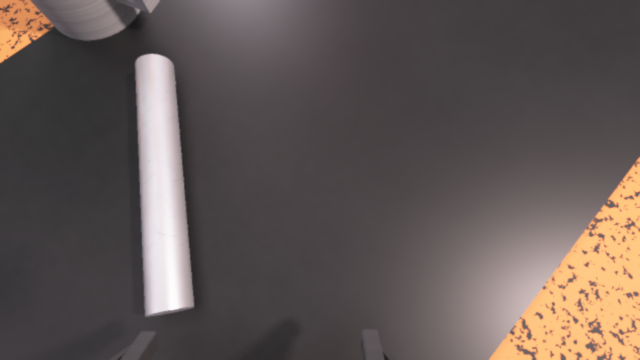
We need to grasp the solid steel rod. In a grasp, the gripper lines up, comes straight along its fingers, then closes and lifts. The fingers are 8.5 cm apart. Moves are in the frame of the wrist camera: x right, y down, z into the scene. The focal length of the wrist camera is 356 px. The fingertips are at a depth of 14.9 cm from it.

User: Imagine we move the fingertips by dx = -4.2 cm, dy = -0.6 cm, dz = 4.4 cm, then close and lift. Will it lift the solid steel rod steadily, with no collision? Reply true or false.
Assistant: false
